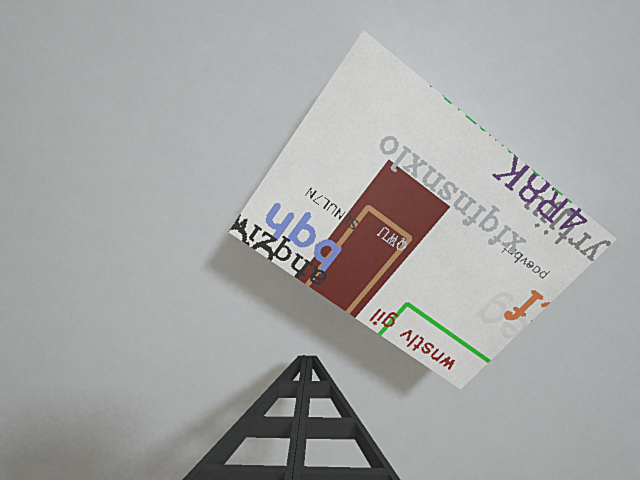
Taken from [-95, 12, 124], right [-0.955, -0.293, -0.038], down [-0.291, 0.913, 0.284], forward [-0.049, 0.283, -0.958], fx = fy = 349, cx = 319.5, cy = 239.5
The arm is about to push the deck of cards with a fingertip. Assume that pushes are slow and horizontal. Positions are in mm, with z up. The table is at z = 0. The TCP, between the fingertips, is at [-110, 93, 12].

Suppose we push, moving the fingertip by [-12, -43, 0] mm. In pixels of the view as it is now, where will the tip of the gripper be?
[377, 269]

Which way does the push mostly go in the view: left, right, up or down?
up

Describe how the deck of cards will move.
It slides along with almost no turn.
